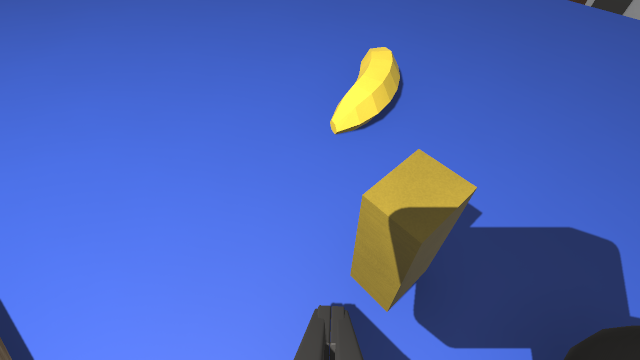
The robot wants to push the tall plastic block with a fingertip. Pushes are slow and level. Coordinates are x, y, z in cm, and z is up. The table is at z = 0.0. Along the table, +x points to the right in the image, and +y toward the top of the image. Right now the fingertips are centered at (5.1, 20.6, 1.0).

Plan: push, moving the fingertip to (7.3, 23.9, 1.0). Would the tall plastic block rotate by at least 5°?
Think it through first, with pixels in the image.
The push goes from (330, 325) to (369, 260).
In the image, it goes mostly up.
The center of mass is at (401, 240). Projected to the push's height, it's at (391, 265).
The push's line passes left of the center of mass.
Pushing up, left of the center of mass, turns it clockwise.
Answer: Yes
